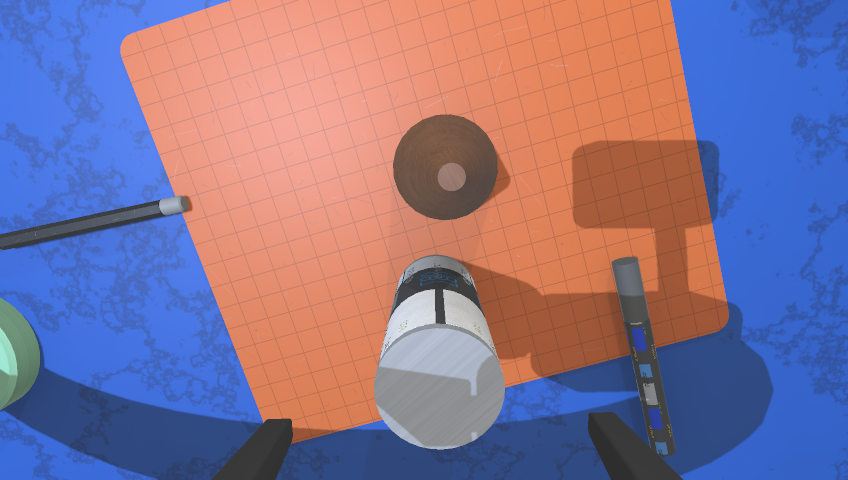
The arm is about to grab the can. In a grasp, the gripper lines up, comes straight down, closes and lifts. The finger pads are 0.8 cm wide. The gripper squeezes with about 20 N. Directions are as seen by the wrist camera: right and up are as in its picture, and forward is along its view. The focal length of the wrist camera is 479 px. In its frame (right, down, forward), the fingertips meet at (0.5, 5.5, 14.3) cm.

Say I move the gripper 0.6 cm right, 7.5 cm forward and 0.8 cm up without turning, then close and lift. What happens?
It's held firmly, and lifts cleanly.

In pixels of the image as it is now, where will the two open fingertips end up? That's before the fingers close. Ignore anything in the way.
(350, 346) and (544, 342)
